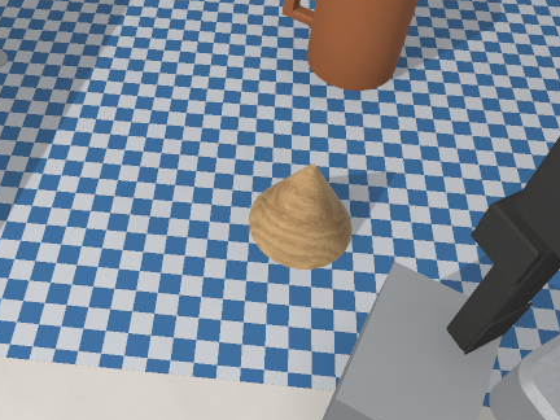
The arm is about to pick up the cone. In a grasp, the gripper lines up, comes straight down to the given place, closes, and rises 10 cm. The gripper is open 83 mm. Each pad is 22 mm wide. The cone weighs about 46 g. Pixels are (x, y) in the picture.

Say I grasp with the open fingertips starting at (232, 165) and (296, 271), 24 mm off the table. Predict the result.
A finger catches its edge, and pushes it aside.
